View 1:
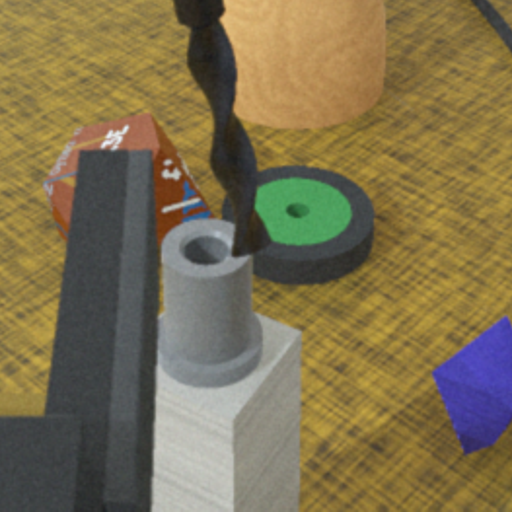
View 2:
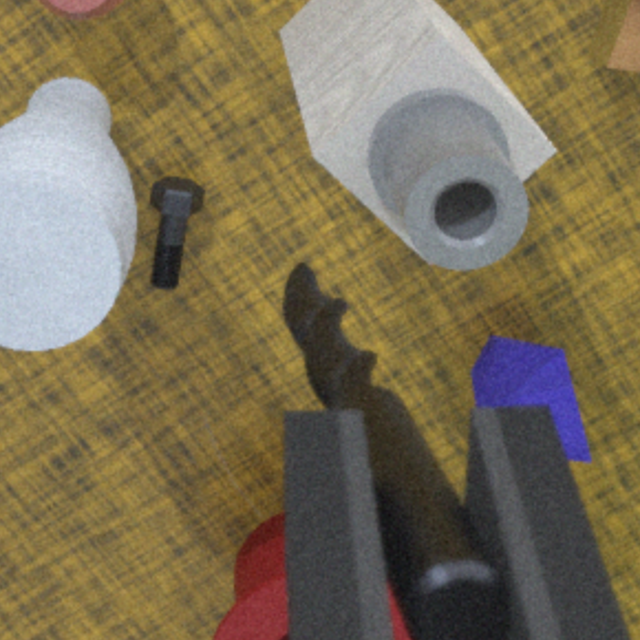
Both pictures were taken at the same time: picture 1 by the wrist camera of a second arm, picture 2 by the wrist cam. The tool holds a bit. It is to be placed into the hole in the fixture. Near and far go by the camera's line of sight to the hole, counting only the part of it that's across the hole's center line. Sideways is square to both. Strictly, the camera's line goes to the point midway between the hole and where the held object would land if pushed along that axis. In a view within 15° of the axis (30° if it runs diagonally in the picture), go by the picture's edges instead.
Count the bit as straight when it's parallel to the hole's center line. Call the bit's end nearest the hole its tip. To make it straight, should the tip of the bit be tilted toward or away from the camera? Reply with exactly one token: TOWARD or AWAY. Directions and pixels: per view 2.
TOWARD
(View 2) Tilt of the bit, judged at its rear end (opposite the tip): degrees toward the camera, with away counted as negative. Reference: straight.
8°
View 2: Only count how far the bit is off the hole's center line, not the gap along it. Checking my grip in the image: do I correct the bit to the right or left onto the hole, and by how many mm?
Right, 22 mm
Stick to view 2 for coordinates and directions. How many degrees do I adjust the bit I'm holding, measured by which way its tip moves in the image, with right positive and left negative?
6°
